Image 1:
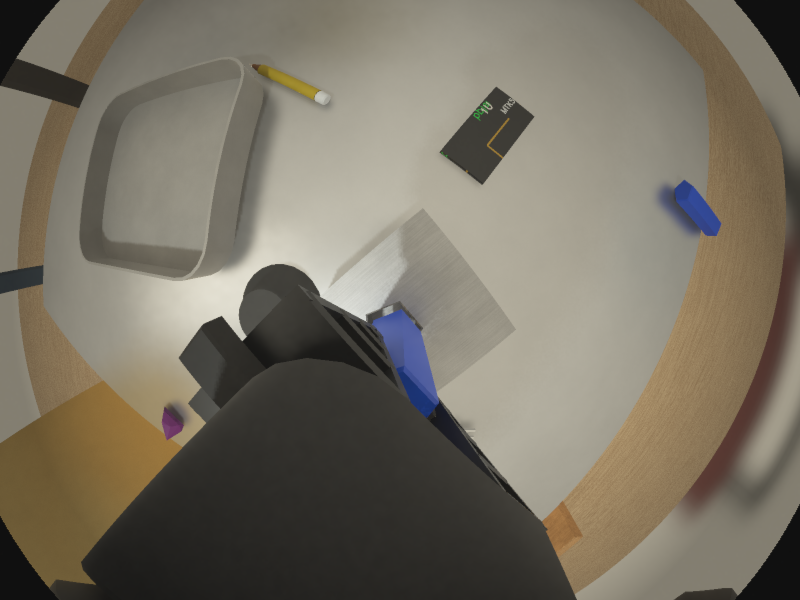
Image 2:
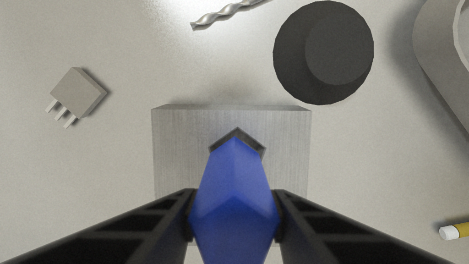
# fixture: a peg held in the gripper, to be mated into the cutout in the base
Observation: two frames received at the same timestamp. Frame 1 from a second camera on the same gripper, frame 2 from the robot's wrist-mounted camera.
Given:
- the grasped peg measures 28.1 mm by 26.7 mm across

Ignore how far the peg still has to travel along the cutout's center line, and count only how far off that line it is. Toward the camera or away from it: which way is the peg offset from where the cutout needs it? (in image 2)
Away

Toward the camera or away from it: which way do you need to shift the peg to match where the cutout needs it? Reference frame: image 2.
Toward

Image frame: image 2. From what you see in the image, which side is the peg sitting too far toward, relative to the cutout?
The left
